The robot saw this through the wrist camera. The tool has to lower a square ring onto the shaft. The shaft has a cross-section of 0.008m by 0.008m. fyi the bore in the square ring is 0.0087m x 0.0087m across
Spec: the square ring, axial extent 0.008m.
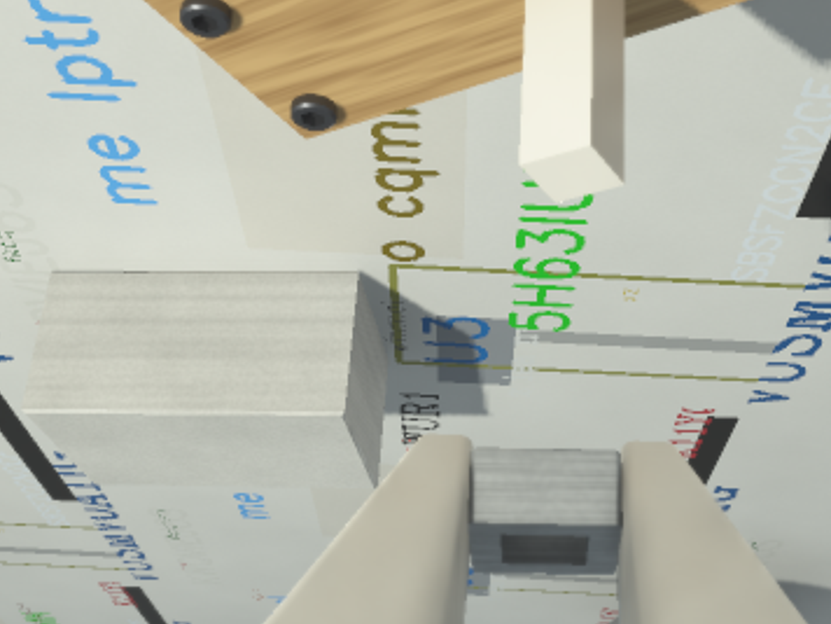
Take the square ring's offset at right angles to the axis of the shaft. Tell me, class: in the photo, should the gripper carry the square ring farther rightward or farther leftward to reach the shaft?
It should carry it farther rightward.

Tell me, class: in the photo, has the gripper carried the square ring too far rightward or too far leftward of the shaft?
It has carried it too far leftward.

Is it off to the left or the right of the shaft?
left

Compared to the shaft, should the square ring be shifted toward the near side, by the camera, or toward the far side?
Toward the near side, 17.1 mm.

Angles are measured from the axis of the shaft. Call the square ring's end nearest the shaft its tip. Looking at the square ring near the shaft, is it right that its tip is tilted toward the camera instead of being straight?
No

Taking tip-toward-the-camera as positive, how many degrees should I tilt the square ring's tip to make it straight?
2 degrees

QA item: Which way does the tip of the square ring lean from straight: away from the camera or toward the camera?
The tip leans 2° away from the camera.

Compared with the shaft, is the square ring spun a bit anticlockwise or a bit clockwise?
clockwise

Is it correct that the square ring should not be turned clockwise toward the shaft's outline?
Yes

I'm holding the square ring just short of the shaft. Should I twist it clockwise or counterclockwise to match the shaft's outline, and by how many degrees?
Counterclockwise, 28 degrees.
